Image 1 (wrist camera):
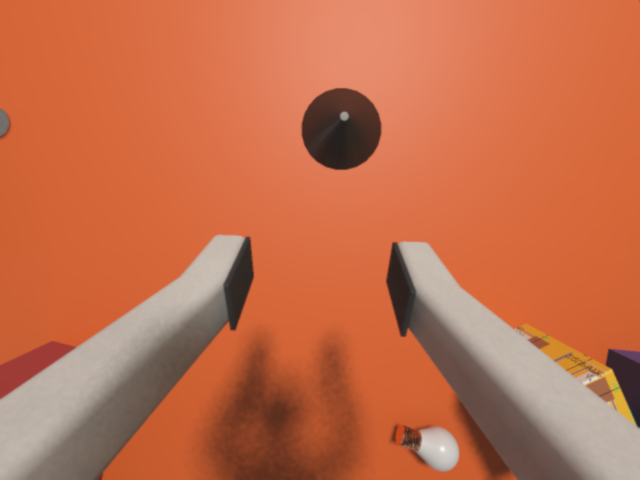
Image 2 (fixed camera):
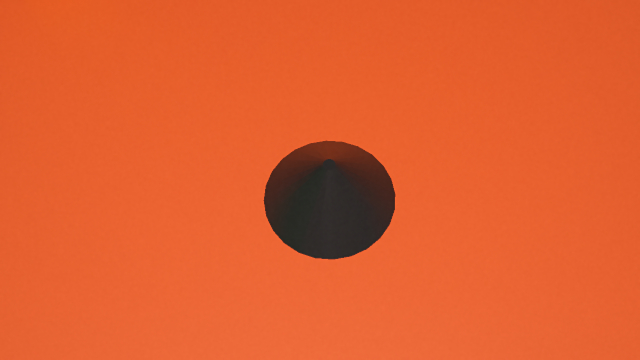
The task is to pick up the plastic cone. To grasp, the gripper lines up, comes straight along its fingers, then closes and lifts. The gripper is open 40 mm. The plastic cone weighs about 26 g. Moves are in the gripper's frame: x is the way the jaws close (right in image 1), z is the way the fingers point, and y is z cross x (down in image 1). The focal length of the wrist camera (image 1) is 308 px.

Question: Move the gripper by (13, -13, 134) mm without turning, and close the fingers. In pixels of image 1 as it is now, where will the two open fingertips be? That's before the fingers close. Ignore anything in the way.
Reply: (314, 129) and (375, 131)

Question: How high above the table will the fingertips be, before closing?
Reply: 21 mm

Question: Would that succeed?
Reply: No.

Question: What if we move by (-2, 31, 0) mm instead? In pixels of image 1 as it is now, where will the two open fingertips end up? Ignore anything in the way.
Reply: (253, 333) and (369, 337)

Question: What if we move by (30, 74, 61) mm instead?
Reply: (335, 309) and (404, 311)
